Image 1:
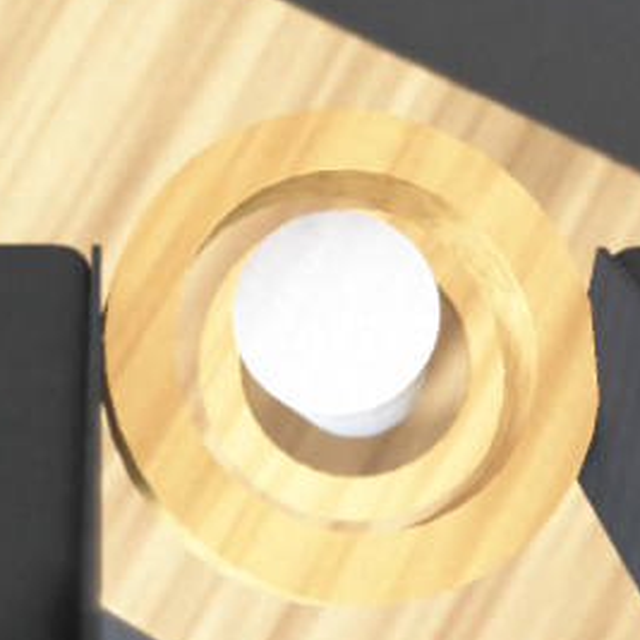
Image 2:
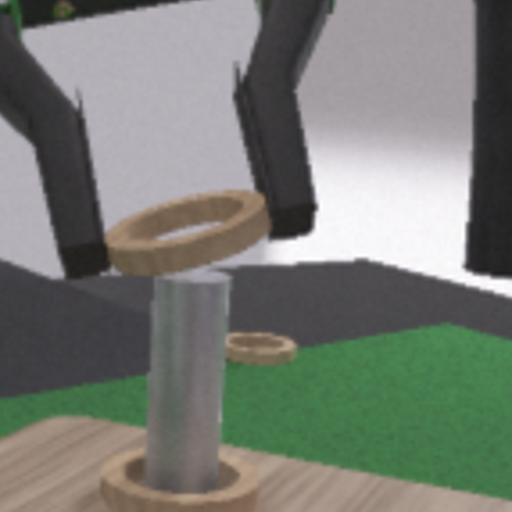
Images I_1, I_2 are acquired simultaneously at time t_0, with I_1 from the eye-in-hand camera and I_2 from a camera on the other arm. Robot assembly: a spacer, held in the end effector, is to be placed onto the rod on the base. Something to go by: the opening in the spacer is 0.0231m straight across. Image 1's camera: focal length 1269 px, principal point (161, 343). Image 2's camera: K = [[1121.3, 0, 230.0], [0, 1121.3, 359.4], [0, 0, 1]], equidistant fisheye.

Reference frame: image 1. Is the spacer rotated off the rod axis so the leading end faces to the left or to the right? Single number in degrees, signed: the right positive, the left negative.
-17.9
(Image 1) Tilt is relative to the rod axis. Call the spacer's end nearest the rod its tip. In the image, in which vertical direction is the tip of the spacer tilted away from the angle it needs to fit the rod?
Down
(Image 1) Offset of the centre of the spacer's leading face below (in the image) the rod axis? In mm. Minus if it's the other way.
4
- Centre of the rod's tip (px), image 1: (334, 311)
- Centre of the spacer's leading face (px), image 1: (336, 363)
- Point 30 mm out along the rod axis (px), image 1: (302, 227)
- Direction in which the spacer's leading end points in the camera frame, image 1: [-0.13, 0.22, 0.97]
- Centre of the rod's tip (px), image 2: (192, 274)
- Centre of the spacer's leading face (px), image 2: (190, 244)
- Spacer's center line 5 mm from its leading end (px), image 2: (184, 219)
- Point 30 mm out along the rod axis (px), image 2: (202, 115)
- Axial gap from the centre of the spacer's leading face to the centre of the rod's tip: 5 mm
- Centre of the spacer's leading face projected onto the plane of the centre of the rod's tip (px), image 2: (189, 270)
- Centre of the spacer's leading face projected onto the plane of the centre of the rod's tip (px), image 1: (339, 370)
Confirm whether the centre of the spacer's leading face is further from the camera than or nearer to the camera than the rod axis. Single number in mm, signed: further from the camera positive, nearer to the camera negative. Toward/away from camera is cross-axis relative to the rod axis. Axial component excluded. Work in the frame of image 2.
4
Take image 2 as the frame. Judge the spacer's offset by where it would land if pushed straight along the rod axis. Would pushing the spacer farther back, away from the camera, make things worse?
Yes
